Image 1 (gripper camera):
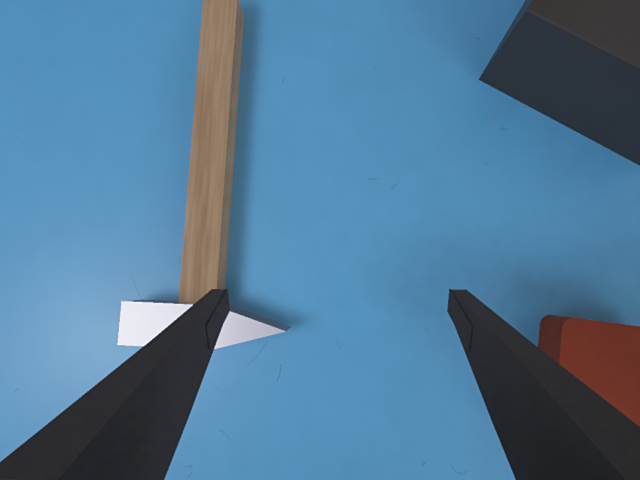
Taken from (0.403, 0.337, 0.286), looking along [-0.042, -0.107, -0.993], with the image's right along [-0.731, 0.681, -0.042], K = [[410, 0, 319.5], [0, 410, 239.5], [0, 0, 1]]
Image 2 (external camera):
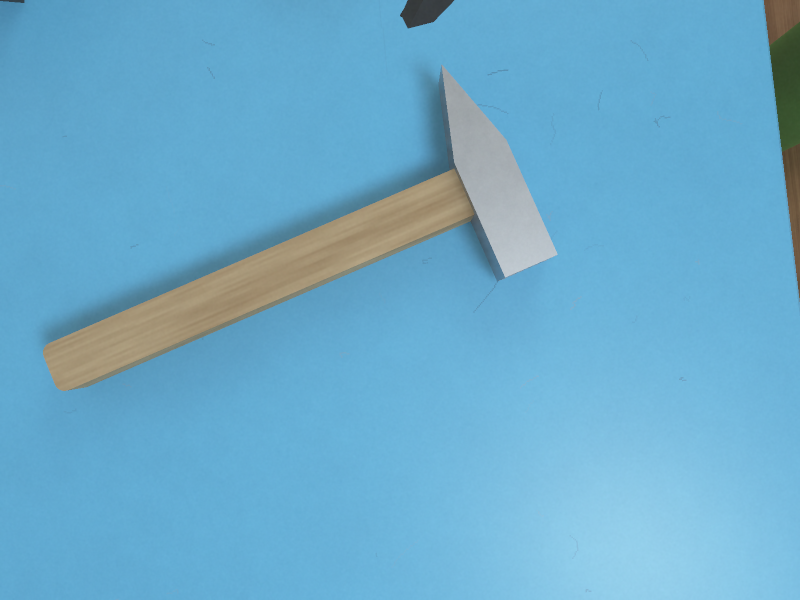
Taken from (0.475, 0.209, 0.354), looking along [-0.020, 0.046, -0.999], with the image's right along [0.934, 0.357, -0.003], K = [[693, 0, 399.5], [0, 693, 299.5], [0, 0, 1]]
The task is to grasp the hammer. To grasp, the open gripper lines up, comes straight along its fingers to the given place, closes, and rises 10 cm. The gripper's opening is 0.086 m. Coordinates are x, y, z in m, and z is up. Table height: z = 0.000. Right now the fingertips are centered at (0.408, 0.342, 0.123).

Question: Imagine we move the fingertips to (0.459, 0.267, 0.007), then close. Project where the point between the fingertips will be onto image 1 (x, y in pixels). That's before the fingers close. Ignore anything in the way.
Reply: (208, 263)

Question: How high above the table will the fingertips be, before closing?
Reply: 0.007 m

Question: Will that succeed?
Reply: Yes
